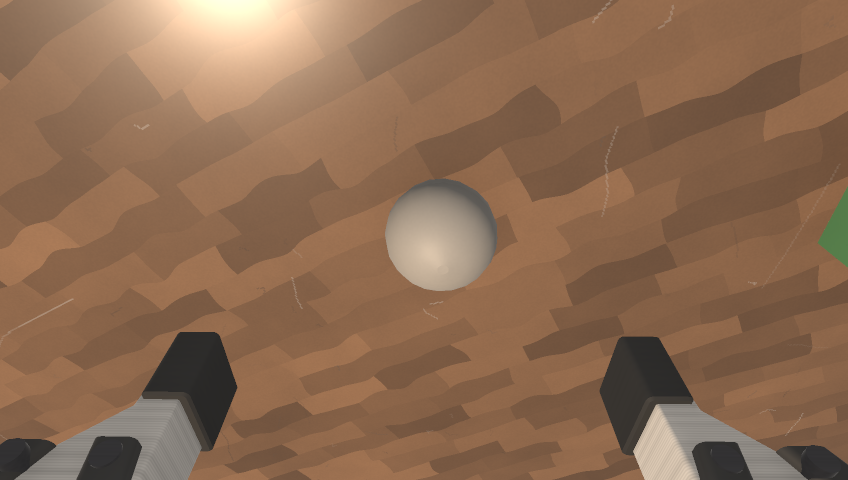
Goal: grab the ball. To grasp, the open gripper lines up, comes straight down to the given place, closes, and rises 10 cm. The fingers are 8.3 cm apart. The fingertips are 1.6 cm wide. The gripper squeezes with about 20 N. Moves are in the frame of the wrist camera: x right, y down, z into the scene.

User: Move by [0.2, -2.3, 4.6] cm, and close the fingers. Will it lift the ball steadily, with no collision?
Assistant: Yes

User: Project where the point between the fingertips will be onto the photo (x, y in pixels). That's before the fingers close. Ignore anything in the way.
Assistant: [426, 252]
